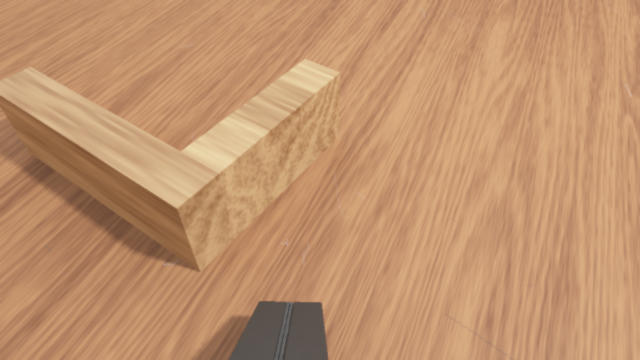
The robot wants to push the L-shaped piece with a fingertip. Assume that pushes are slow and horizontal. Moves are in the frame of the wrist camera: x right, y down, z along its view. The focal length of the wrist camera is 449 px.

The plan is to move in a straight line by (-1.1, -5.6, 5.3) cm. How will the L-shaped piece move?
It slides, and turns counterclockwise by about 25° (seen from above).
